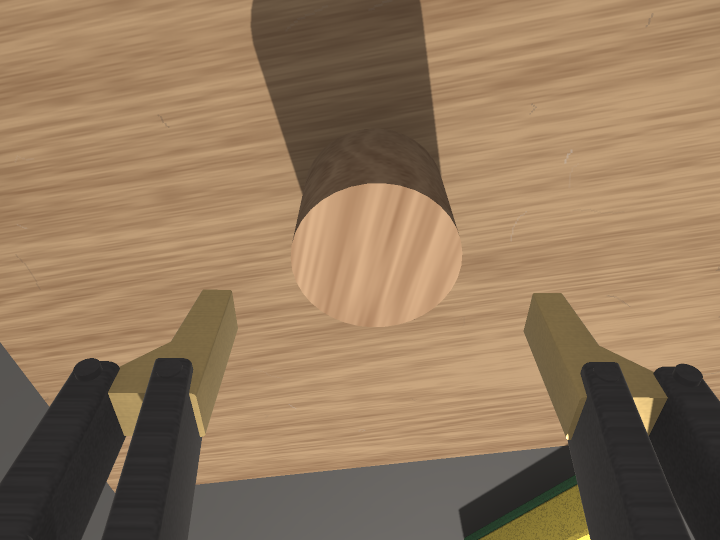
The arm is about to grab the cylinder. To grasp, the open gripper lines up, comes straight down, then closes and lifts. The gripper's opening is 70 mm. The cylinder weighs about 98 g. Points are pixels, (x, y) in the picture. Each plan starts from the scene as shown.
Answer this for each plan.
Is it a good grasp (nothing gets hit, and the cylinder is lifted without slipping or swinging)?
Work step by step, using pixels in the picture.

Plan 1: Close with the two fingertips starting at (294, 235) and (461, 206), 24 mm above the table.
Way in: clear.
The fingers overlap it by 30 mm from their tips.
Width at the pads: 61 mm
Once gripped, the pads press on it head-on.
Weight: about 98 g
Center of mass: (374, 225), 0 mm horizontally from the middle of where it's gripped
The pads can hold that.
Answer: Yes.

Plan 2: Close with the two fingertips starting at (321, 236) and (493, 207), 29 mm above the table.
Way in: a finger hits the cylinder at (302, 287).
Answer: No.

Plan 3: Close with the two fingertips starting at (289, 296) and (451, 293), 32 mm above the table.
Way in: clear.
The fingers overlap it by 21 mm from their tips.
They meet a corner or a slope.
That's too steep for friction to hold.
Answer: No.
